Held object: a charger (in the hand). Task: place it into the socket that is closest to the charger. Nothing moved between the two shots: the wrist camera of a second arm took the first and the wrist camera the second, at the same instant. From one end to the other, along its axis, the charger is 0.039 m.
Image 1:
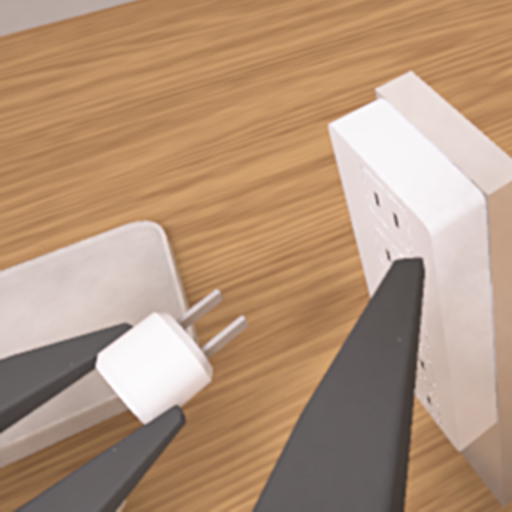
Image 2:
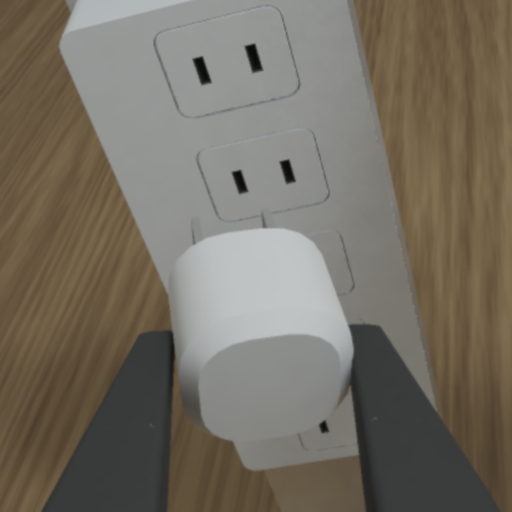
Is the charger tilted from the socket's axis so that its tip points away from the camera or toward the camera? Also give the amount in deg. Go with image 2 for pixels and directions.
Away, 1.1°
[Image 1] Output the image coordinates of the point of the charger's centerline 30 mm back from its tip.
(147, 374)
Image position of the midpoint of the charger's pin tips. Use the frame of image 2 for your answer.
(230, 225)
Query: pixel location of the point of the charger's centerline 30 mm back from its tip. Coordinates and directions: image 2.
(260, 346)
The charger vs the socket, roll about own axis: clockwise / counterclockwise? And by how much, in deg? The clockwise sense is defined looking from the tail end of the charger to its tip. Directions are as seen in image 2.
Clockwise, 13.3°
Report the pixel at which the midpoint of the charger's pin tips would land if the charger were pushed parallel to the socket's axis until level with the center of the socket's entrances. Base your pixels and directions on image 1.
(389, 215)
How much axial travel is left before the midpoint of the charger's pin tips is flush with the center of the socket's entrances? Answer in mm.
59.2 mm
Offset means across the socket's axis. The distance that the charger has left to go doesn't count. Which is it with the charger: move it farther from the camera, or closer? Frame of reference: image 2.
Move it closer to the camera, 0.9 mm.
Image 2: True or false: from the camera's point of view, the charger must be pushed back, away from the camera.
False
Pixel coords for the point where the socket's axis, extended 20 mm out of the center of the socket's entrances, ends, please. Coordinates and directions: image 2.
(225, 108)
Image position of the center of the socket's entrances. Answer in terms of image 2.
(227, 64)
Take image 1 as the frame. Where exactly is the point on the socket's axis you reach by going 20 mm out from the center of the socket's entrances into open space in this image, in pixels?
(337, 238)
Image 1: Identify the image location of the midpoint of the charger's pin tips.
(233, 307)
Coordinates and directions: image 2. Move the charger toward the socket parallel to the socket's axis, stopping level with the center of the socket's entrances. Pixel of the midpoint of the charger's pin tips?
(236, 68)
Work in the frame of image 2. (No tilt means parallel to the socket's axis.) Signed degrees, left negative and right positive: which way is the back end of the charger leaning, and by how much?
+9.7°
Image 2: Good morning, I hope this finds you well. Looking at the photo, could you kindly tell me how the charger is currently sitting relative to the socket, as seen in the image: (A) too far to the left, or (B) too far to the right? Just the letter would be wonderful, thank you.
B
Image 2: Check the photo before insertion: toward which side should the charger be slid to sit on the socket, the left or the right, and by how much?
The left, 2.1 mm
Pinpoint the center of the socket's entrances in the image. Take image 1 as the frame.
(386, 209)
